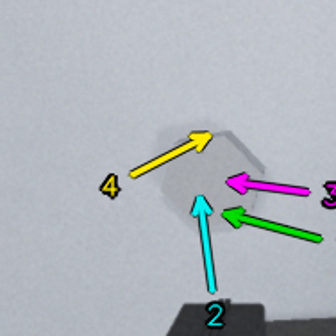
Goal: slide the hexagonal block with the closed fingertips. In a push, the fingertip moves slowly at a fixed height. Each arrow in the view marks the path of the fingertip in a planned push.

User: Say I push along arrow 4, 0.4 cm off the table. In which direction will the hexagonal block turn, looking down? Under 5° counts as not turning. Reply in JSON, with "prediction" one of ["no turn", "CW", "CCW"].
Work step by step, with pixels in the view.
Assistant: The push goes from (132, 174) to (208, 136).
In the view, it goes mostly right.
The center of mass is at (214, 179).
The push's line passes above the center of mass.
Pushing right, above the center of mass, turns it clockwise.
Answer: {"prediction": "CW"}
